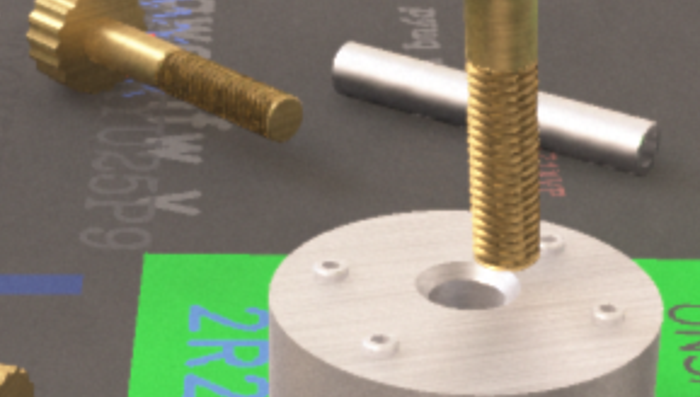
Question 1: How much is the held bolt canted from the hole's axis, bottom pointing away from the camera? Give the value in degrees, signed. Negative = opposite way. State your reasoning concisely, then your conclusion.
Bottom at [506, 255]
30 mm back along its center line: [502, 69]
If it were straight, that would be at [518, 59]
The difference has a component of 9.3 px towards the camera
At about 2.77 px/mm, that's 9.3 / 2.77 = 3.4 mm
Its back end leans asin(3.4 / 30) = 7° that way, so its bottom points away from the camera
=> 7
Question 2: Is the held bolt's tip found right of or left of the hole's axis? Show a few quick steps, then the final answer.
Bottom at [506, 255], hole at [468, 285]
Gap along the axis ≈ 4.9 mm
Pushed straight in, it lands at [504, 285]
Its miss has a component of 36.9 px right
Scale that way ≈ 6.98 px/mm
Offset = 36.9 / 6.98 = 5.3 mm
=> right
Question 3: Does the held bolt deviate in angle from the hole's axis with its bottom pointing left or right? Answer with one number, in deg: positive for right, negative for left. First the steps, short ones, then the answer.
Bottom at [506, 255]
30 mm back along its center line: [502, 69]
If it were straight, that would be at [518, 59]
The difference has a component of 15.5 px left
At about 7.39 px/mm, that's 15.5 / 7.39 = 2.1 mm
Its back end leans asin(2.1 / 30) = 4° that way, so its bottom points right
=> 4
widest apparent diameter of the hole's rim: 78 px
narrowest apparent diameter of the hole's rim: 36 px
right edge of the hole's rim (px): [506, 287]
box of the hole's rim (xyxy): [429, 267, 506, 303]
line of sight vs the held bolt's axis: 57°
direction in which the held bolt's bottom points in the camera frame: [-0.03, 0.81, 0.59]
